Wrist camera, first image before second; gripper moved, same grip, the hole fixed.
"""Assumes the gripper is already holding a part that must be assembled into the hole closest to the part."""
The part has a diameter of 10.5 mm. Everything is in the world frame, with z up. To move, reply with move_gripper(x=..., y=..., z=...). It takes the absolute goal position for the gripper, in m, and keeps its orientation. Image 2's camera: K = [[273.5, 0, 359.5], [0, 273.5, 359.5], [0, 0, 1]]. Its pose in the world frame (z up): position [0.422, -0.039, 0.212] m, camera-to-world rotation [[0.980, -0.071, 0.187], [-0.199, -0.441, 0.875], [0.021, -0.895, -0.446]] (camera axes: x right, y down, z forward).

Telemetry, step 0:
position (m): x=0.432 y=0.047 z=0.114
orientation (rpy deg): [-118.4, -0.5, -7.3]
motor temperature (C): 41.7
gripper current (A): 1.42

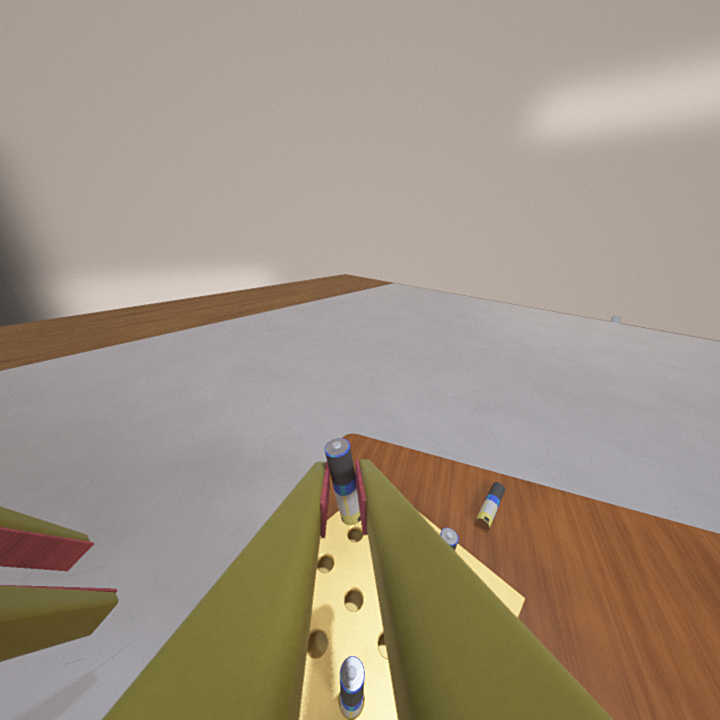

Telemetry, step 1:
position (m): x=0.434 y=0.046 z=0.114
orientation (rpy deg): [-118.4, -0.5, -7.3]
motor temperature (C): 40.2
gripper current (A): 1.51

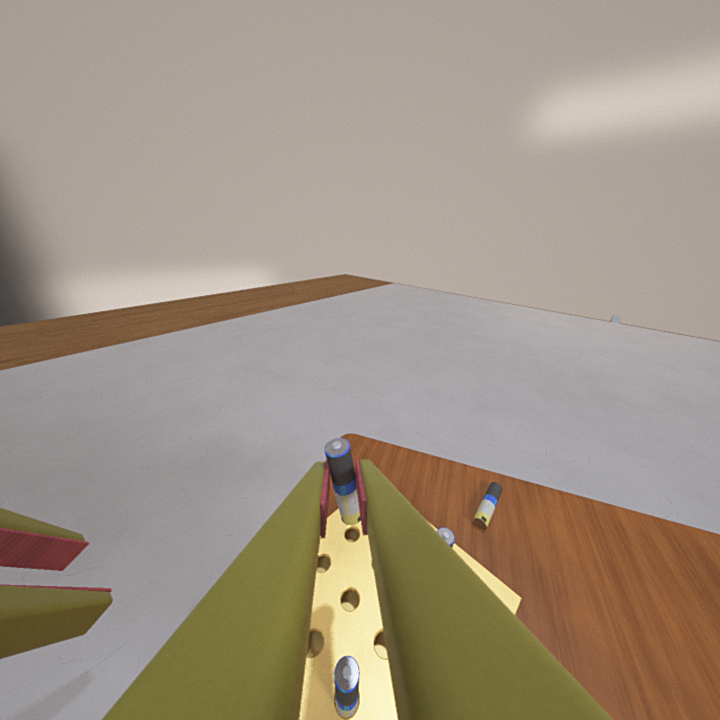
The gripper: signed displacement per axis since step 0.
x=0.002 y=-0.001 z=0.000
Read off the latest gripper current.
1.51 A
